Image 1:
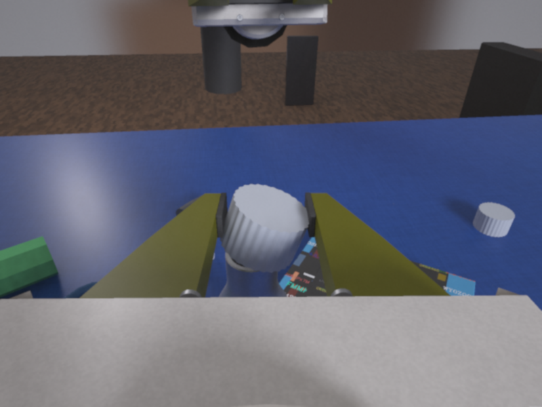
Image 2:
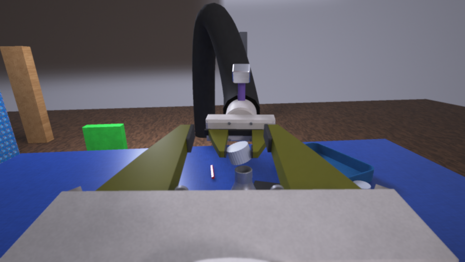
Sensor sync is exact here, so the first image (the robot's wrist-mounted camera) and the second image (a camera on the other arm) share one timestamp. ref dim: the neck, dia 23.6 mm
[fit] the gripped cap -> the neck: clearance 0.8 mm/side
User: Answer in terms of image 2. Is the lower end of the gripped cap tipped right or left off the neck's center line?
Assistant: right

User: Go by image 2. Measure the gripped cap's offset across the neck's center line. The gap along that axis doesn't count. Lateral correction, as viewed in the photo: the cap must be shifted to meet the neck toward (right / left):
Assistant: Right

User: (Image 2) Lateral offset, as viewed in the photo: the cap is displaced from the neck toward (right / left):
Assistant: Left

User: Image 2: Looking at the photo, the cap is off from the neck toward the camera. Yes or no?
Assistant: No

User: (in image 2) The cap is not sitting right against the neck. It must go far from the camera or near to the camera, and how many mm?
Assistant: Near to the camera, by 8 mm.
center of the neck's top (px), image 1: [251, 252]
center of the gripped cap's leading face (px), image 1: [256, 245]
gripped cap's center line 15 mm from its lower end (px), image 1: [268, 215]
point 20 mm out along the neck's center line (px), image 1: [251, 215]
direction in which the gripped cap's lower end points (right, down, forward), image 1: [-0.33, 0.81, 0.49]
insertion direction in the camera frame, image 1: [-0.01, 0.84, 0.55]
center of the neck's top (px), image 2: [243, 169]
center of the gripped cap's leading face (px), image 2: [241, 159]
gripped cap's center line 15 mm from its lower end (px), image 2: [238, 149]
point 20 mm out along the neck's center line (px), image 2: [243, 155]
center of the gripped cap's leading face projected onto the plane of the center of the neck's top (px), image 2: [241, 166]
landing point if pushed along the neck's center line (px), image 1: [257, 265]

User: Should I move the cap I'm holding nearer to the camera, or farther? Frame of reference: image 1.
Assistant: I should move it farther.

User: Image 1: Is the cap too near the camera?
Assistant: Yes
